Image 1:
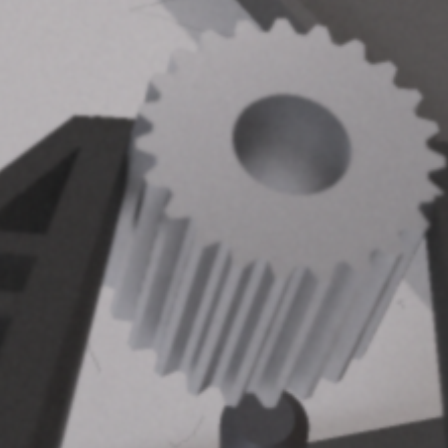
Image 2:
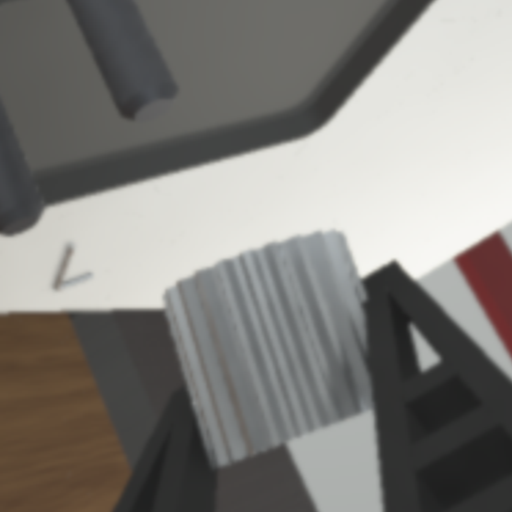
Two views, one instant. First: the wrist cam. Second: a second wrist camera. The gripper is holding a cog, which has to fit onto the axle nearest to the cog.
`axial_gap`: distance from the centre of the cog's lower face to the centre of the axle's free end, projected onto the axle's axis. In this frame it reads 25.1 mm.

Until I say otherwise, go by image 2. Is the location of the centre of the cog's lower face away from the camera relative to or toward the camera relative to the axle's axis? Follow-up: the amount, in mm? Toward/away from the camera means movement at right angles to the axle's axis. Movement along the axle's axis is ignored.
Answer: 0 mm
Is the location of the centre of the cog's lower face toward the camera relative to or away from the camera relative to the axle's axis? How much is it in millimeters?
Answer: 0 mm
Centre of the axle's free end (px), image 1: (264, 418)
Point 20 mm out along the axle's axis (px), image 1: (273, 316)
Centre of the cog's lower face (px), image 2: (254, 265)
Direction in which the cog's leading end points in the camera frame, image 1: [-0.17, 0.58, 0.80]
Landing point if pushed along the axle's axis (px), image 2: (172, 100)
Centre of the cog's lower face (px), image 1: (242, 279)
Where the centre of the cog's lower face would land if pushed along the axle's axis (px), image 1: (235, 410)
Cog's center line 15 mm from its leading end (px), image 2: (293, 385)
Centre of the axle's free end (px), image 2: (153, 110)
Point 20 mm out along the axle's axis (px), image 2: (216, 240)
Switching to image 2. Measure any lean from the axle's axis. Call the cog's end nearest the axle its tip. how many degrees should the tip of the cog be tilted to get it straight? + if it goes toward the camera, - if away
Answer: -3.5°
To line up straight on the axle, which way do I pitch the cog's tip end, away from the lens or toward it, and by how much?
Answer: Away from the lens, 3.5°
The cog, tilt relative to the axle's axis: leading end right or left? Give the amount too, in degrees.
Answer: Right, 8.2°
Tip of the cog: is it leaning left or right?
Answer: Right.
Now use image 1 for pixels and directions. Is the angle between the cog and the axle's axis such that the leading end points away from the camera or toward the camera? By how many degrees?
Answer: Toward, 0.8°
